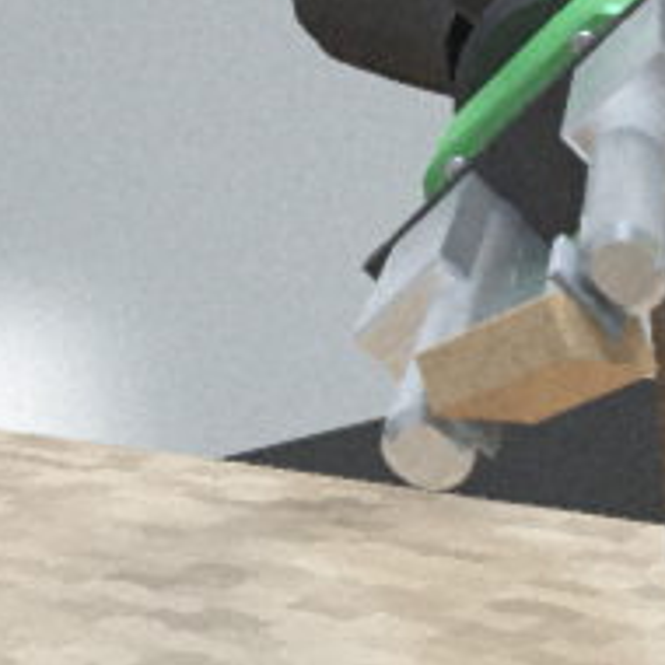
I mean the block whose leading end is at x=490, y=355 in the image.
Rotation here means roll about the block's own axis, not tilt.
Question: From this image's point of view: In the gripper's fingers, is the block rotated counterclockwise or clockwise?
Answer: Clockwise

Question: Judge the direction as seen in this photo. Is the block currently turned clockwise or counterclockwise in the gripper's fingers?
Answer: Clockwise
